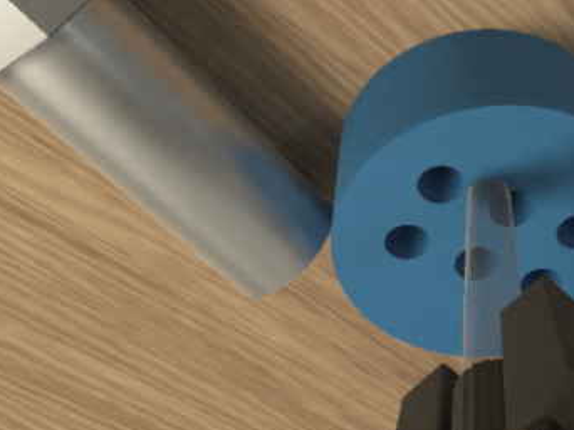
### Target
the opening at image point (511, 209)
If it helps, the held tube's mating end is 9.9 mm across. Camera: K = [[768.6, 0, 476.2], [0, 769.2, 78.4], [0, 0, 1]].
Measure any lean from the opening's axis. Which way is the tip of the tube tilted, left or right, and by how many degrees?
Right, 3 degrees
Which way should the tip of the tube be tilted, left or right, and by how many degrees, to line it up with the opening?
Left, 3 degrees
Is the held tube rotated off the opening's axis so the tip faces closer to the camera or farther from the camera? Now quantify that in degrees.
farther, 14°
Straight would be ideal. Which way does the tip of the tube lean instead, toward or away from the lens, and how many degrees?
Away from the lens, 14°
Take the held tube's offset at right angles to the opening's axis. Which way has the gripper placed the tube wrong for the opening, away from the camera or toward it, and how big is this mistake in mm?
Toward the camera, 6.6 mm.
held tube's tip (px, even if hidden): (488, 194)
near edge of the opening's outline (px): (508, 191)
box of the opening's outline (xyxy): [488, 191, 534, 227]
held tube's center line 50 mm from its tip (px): (493, 325)
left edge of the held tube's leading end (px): (469, 197)
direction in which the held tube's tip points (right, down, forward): [0.00, -0.29, 0.96]
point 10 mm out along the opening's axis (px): (517, 238)
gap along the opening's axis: 1.2 mm
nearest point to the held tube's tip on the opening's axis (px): (512, 212)
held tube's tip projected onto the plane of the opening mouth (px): (488, 190)
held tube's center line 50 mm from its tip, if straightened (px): (520, 377)
